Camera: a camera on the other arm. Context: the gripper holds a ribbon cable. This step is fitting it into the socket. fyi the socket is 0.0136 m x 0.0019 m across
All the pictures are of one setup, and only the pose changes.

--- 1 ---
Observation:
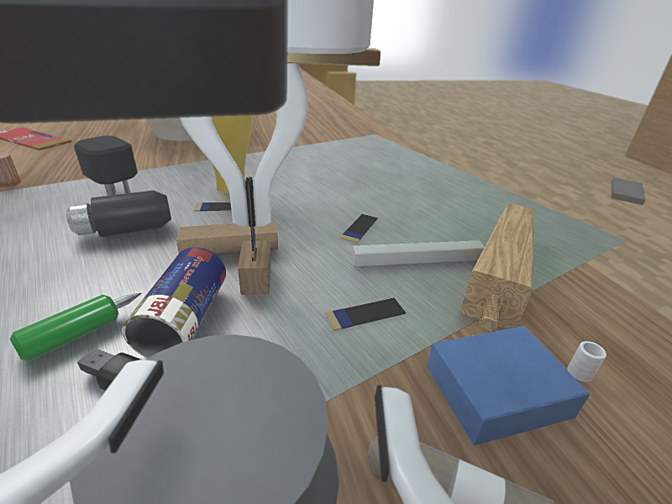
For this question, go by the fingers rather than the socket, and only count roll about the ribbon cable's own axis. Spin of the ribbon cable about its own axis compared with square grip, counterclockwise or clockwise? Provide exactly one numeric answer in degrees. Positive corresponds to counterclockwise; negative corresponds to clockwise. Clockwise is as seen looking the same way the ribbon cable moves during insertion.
0
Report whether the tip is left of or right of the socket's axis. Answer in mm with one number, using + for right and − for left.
0.0
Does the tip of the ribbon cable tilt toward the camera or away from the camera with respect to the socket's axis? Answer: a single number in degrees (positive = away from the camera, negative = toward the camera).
0
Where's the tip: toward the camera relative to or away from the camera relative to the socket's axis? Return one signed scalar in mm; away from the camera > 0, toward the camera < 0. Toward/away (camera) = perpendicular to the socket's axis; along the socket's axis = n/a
0.0
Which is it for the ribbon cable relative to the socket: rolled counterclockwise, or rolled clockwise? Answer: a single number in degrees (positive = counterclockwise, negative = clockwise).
0
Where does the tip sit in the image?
(254, 251)
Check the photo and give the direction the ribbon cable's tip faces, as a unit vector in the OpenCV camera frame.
[-0.05, 0.84, 0.54]

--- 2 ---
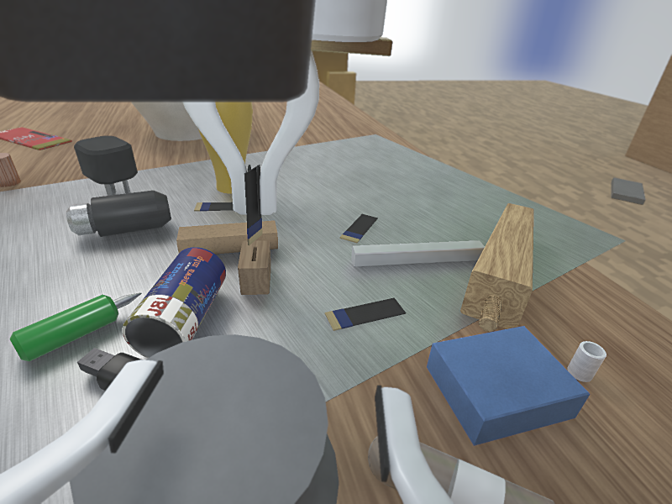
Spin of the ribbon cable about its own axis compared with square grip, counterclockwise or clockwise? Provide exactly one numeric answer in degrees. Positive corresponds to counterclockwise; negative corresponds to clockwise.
-29
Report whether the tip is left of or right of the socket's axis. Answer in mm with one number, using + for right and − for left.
0.9
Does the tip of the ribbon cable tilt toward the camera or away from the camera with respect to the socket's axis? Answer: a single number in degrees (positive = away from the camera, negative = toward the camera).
2
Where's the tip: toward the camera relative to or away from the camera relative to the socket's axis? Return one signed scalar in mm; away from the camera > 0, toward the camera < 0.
1.8
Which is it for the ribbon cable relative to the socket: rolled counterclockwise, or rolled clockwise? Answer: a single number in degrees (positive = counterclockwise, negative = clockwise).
-29
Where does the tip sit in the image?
(255, 239)
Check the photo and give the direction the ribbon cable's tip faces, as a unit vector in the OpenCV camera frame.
[-0.08, 0.82, 0.56]

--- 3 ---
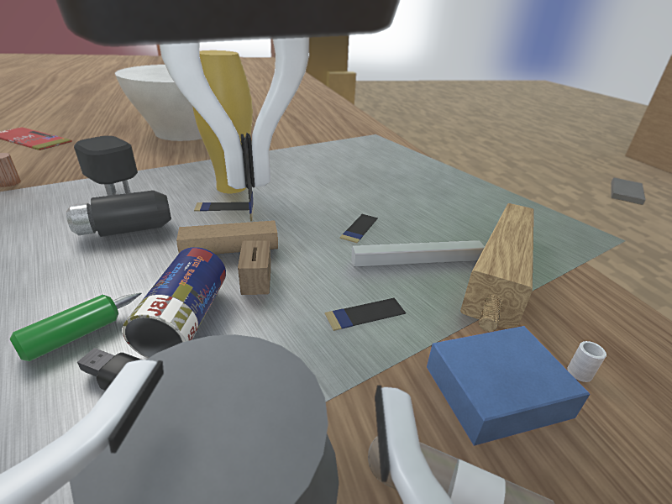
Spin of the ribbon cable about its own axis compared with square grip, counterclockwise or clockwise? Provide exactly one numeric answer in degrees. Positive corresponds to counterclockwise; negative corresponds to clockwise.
-14
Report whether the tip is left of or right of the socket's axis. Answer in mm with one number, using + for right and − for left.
0.3
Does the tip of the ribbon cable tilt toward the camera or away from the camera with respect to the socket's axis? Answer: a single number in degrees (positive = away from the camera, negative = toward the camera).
0
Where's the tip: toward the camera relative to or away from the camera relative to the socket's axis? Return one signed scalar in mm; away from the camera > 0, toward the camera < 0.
0.0
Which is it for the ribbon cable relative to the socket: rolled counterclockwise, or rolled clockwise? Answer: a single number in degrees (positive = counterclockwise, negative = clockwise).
0
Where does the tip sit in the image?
(252, 215)
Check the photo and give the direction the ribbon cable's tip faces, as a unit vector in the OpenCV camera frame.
[-0.05, 0.84, 0.54]

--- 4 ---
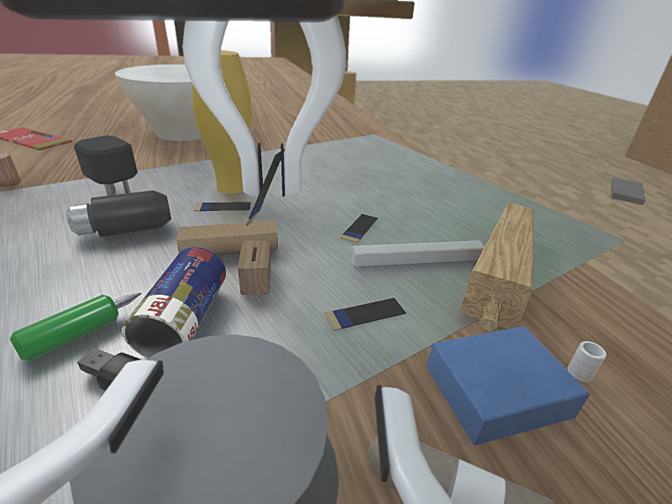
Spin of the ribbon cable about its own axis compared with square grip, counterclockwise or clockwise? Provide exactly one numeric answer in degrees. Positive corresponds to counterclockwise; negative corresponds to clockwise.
-20
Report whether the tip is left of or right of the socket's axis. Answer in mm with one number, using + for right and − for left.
-0.1
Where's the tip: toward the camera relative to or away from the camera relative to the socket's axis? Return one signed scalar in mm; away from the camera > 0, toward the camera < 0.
-0.5
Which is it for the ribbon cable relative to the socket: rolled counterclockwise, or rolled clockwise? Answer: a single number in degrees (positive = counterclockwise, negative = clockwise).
-19
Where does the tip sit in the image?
(251, 221)
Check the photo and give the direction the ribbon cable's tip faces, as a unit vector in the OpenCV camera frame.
[-0.44, 0.76, 0.48]

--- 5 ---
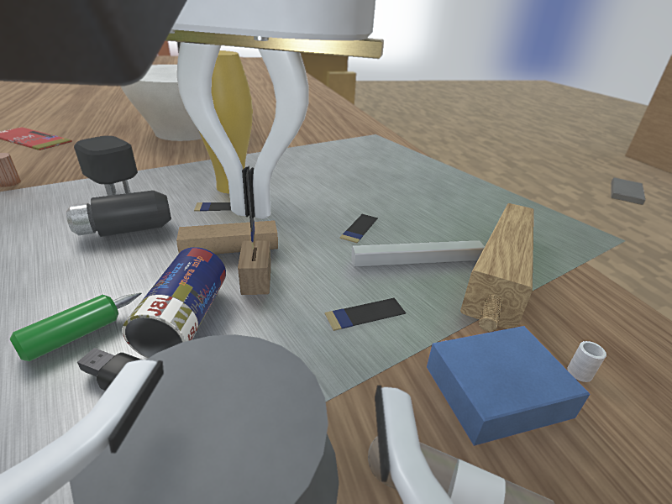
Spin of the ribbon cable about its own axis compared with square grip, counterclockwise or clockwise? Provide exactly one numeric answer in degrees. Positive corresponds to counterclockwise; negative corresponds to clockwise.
17
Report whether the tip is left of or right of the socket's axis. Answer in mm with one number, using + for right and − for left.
0.1
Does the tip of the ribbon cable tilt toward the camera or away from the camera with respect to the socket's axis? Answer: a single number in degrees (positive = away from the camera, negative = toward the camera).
0
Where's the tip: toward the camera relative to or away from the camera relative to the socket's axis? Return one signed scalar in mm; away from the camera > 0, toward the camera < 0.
0.4
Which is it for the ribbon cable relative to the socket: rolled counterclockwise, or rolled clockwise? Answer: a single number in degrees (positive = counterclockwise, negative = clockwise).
0
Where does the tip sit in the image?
(253, 242)
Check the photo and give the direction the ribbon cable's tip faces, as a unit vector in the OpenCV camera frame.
[-0.04, 0.84, 0.54]

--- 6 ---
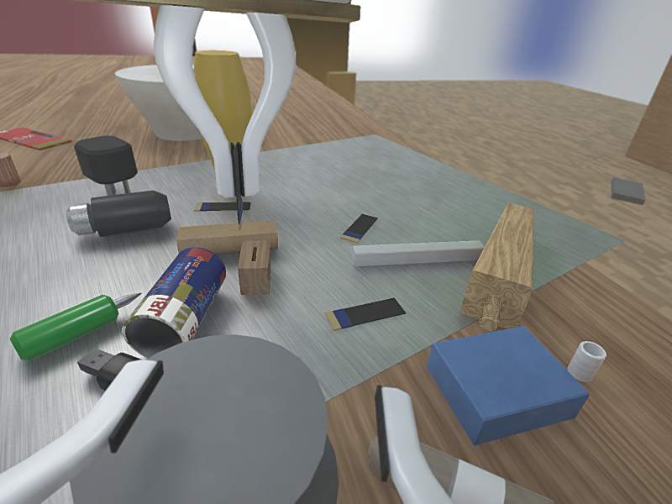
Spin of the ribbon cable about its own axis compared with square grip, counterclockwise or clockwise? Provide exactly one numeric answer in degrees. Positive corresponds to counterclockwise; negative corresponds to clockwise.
-16
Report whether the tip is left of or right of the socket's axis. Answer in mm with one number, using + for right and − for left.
-5.3
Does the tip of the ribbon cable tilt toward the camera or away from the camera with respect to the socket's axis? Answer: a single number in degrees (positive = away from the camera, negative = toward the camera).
4
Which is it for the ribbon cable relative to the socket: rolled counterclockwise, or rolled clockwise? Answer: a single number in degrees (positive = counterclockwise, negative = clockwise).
-1
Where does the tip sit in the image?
(241, 223)
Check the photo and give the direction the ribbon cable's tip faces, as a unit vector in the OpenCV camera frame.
[-0.07, 0.80, 0.60]

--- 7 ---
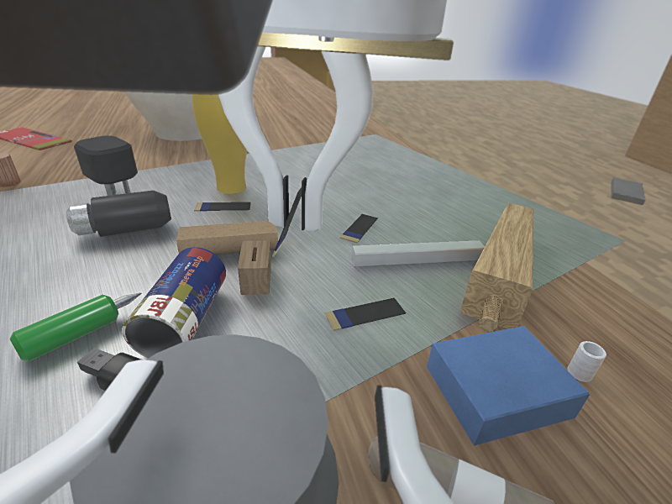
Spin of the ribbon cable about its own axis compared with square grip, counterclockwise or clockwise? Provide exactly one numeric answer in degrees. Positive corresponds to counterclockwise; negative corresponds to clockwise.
-3
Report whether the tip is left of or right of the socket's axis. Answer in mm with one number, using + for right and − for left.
11.6
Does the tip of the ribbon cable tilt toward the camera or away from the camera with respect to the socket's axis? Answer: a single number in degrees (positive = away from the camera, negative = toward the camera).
11
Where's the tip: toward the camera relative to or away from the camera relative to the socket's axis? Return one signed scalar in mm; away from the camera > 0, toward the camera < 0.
-11.7
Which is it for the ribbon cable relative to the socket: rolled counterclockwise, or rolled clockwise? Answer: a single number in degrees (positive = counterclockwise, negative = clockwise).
-20
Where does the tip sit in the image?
(277, 249)
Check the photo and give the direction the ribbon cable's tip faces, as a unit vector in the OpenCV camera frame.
[-0.37, 0.71, 0.60]

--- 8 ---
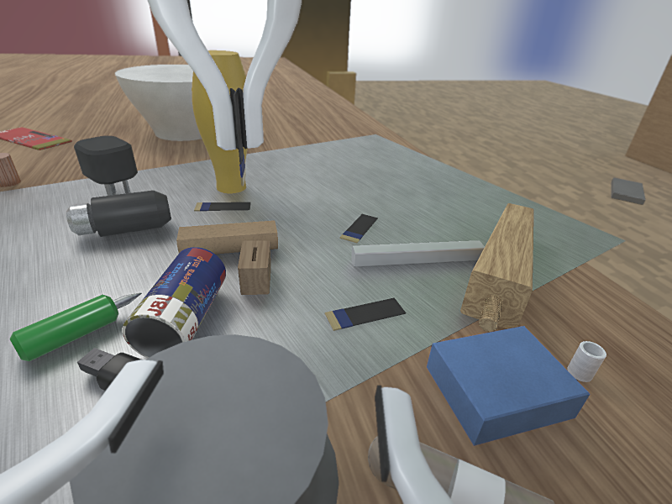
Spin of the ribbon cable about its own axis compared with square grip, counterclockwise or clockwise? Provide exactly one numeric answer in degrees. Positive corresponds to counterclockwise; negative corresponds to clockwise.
-19
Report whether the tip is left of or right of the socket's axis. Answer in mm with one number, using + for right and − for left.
-2.3
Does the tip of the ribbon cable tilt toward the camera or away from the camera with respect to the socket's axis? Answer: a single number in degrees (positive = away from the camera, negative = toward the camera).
0
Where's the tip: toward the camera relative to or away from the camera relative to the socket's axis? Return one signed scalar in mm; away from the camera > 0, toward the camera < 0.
-1.3
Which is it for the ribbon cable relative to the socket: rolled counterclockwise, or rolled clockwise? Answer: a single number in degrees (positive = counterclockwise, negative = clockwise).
0
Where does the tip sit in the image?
(243, 180)
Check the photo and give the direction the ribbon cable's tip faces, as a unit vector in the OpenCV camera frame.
[-0.05, 0.84, 0.54]
